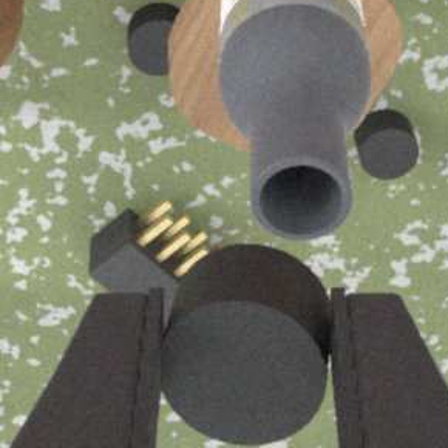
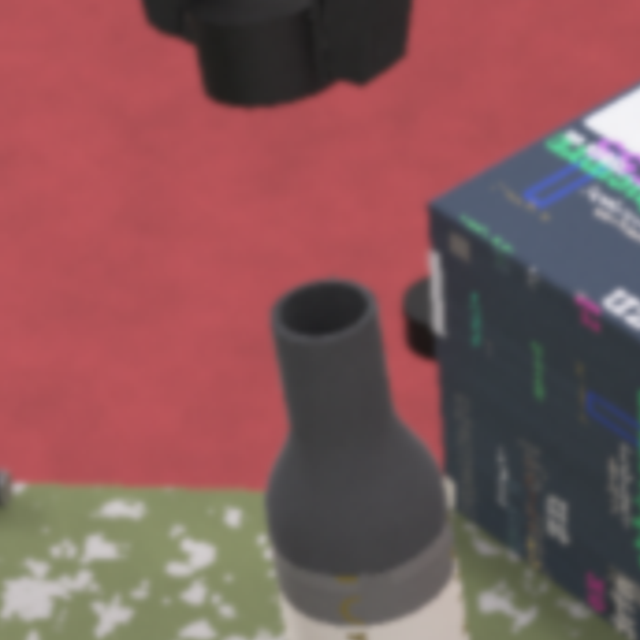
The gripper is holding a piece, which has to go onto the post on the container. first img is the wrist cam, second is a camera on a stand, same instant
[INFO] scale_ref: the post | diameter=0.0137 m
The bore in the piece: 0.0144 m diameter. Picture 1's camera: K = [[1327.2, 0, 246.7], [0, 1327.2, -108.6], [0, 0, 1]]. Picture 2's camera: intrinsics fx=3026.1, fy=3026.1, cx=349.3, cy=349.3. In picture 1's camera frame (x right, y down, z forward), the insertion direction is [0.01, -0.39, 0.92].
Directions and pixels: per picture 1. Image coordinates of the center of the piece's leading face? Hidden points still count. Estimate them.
(253, 311)

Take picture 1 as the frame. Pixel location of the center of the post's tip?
(301, 200)

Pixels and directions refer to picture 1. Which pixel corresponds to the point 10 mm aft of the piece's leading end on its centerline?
(242, 368)

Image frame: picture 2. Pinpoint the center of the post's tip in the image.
(323, 309)

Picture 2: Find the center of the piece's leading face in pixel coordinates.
(276, 78)

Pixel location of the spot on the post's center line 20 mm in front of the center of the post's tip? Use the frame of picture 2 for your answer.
(300, 175)

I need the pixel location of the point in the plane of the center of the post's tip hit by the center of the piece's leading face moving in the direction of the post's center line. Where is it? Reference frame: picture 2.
(308, 271)

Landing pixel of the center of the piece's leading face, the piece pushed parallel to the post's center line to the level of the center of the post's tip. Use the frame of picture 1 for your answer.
(253, 163)

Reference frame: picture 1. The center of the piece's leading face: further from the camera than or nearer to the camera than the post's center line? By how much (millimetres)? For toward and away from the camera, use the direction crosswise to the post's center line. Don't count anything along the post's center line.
nearer, 6.1 mm

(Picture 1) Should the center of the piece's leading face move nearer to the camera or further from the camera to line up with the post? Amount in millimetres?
further, 6.1 mm

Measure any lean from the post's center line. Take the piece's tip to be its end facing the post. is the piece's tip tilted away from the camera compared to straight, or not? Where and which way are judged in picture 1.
yes

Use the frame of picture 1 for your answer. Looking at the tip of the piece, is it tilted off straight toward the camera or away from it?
Away

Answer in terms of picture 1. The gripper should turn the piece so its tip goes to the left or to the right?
So the tip goes to the left.

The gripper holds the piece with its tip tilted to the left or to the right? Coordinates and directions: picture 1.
The tip is tilted to the right.

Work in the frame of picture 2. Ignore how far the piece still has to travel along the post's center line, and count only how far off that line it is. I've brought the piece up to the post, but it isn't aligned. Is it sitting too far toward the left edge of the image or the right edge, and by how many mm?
The left edge, 1.0 mm

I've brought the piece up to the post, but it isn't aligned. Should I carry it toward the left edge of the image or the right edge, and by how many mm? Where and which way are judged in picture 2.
The right edge, 1.0 mm
